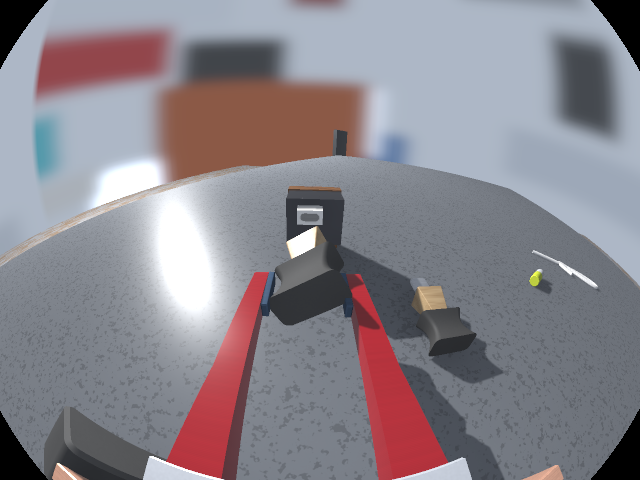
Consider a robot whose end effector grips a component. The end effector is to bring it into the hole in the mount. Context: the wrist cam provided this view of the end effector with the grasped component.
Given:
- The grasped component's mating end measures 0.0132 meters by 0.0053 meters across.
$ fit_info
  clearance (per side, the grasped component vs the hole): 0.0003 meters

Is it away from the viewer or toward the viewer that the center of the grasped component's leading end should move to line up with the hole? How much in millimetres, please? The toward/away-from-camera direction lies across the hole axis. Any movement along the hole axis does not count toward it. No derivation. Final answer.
0 mm
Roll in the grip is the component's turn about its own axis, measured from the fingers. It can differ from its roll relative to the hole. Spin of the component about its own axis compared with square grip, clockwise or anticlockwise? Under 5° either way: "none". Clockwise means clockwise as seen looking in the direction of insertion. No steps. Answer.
anticlockwise
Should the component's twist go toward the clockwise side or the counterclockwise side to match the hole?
clockwise
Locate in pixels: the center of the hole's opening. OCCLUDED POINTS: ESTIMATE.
[309, 217]
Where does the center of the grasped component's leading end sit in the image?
[309, 234]
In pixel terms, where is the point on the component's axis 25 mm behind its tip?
[309, 252]
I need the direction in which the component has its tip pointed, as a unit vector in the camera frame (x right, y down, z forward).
[-0.04, -0.40, 0.92]
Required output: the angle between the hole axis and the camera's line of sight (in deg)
20.2
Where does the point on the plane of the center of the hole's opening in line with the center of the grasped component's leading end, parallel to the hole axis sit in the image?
[309, 217]
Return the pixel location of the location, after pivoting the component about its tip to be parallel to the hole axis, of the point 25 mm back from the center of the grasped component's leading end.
[309, 254]
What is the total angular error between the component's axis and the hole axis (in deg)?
2.4
